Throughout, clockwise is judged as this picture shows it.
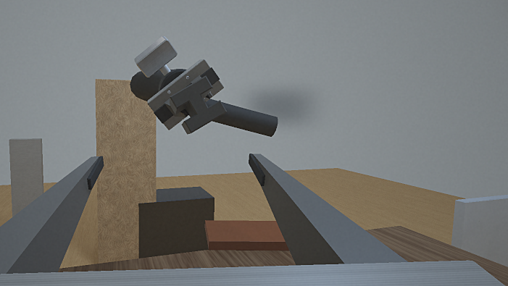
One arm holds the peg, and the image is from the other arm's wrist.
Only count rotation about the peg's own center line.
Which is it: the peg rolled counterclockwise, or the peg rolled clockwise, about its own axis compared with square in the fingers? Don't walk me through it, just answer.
clockwise
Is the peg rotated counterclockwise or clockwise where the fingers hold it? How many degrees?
7 deg clockwise
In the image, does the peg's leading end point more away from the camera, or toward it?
toward
